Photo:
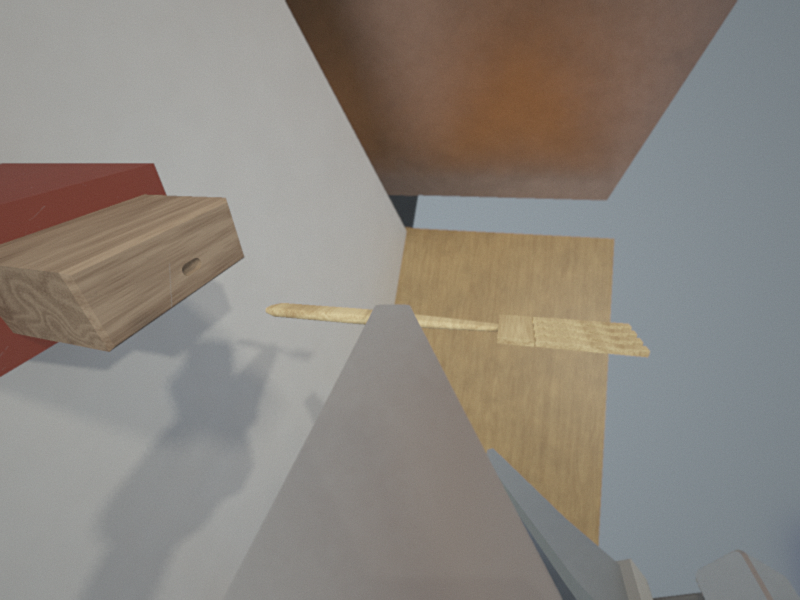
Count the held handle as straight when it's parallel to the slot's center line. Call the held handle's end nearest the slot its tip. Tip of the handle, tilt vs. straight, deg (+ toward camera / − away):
-2°
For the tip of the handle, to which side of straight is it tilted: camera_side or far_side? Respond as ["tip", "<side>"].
["tip", "far_side"]
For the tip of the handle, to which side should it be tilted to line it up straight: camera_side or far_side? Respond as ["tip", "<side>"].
["tip", "camera_side"]
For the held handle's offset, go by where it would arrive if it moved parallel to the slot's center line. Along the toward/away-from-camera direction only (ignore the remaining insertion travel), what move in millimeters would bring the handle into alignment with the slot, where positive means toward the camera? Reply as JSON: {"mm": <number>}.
{"mm": 3.5}
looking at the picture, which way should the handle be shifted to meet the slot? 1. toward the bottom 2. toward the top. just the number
2
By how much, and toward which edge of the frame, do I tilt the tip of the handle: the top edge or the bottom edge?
3° toward the top edge
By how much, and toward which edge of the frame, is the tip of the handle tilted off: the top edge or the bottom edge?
3° toward the bottom edge
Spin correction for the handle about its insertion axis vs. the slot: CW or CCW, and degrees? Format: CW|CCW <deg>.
CCW 14
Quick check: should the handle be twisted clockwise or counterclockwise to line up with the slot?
counterclockwise
